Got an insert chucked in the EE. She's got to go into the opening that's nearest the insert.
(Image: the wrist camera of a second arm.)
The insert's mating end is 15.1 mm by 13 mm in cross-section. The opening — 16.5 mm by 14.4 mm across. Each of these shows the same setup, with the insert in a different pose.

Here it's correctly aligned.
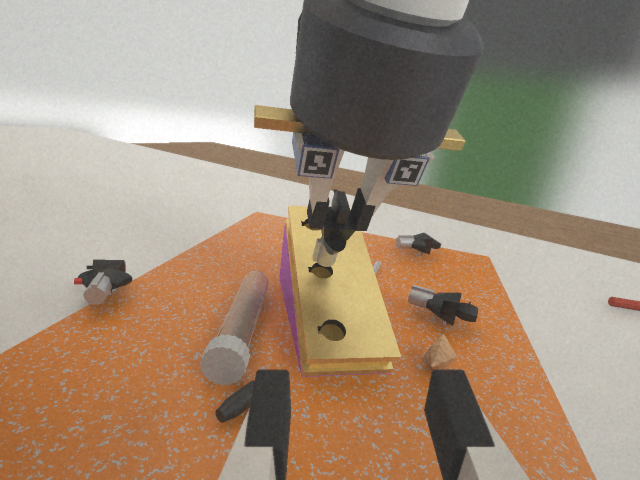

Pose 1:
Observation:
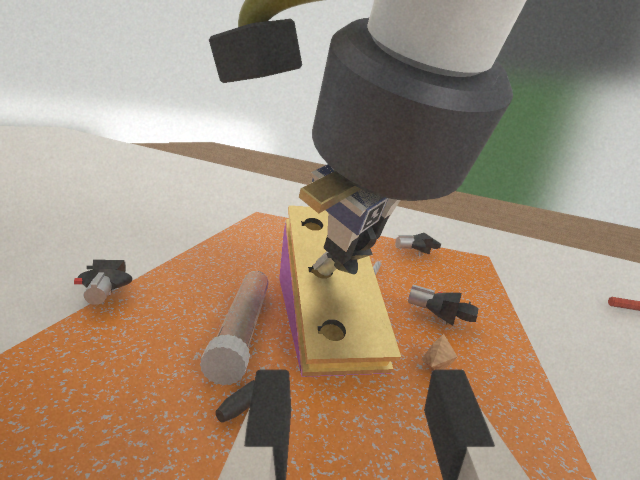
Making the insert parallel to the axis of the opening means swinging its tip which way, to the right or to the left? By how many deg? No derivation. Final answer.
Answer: Right, 22°
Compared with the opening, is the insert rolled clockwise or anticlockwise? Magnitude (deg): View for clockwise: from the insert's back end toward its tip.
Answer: Anticlockwise, 18°
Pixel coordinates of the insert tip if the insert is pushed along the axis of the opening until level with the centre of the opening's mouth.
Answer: (322, 270)

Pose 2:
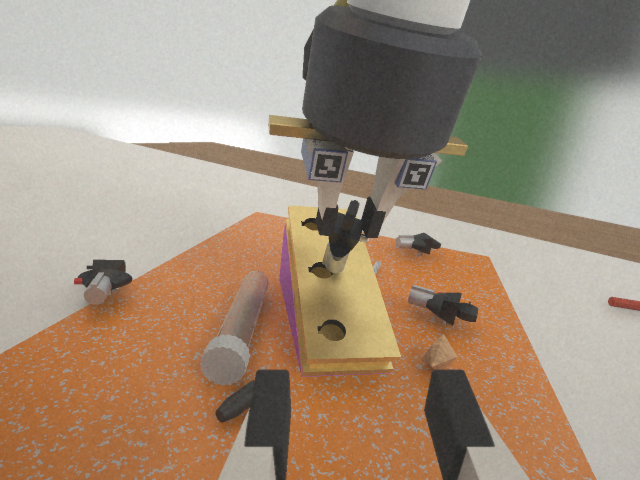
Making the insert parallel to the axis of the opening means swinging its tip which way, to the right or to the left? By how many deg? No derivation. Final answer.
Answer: 0°
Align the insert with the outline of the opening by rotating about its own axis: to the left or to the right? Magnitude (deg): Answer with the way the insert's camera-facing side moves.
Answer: Right, 24°
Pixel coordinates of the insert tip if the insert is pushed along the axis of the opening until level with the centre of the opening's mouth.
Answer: (333, 270)

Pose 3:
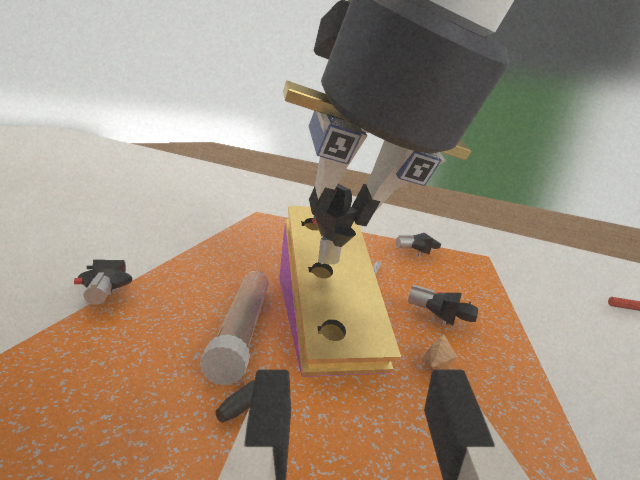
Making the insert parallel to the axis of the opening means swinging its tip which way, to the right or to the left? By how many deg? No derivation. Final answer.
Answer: Left, 8°
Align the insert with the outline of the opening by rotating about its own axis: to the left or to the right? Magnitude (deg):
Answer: Left, 31°
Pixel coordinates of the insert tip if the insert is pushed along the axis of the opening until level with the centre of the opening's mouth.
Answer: (325, 272)

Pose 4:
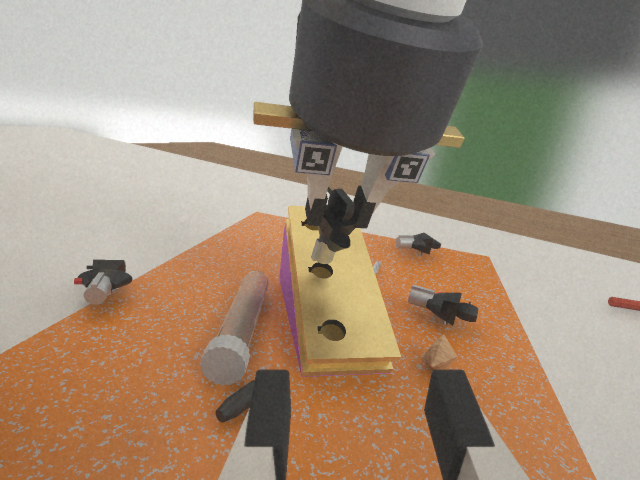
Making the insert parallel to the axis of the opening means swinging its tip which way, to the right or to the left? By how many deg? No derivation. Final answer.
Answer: Right, 2°
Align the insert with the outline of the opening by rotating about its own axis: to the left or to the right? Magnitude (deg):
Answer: Left, 21°
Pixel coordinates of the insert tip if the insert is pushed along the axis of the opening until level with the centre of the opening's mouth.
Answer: (319, 268)

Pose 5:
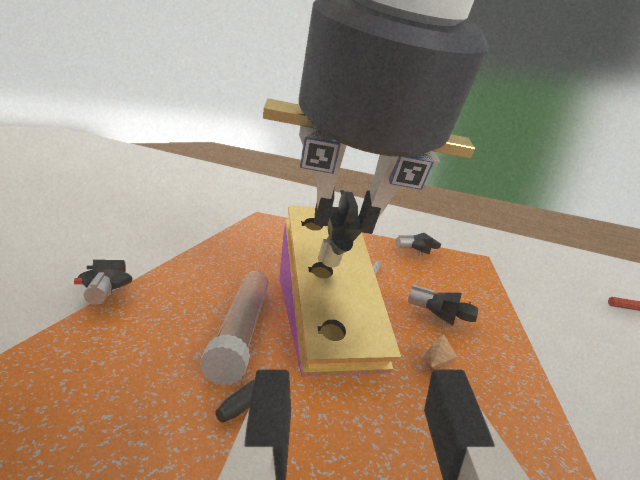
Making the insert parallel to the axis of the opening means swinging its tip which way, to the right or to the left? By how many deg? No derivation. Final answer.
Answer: Right, 1°
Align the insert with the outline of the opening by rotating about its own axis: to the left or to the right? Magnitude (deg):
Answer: Left, 1°
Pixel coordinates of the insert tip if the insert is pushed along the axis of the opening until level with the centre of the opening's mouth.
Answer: (327, 270)

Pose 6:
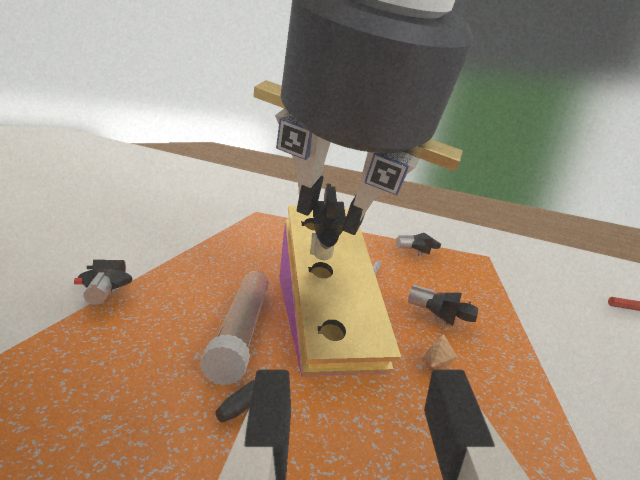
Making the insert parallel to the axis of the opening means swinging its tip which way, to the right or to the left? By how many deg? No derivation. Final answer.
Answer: Left, 5°
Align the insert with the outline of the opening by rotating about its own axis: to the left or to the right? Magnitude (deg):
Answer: Right, 4°
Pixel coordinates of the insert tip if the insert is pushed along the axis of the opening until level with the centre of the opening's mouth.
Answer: (319, 265)

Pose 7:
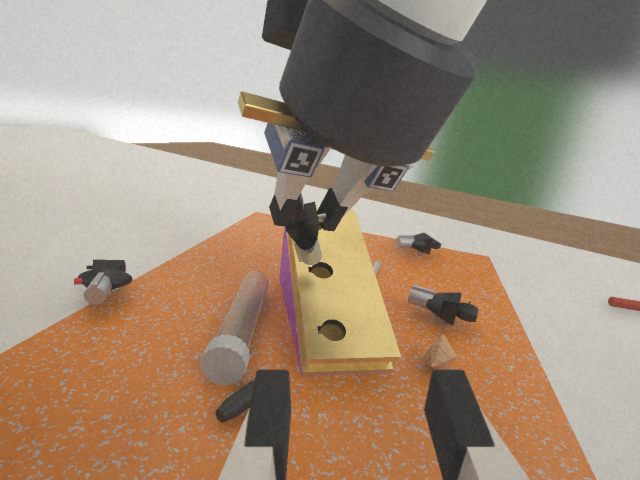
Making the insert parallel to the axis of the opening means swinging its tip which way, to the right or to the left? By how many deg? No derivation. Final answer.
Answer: Left, 20°
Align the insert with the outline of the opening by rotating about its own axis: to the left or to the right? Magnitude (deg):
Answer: Right, 1°
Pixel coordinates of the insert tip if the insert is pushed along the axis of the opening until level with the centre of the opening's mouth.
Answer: (309, 270)
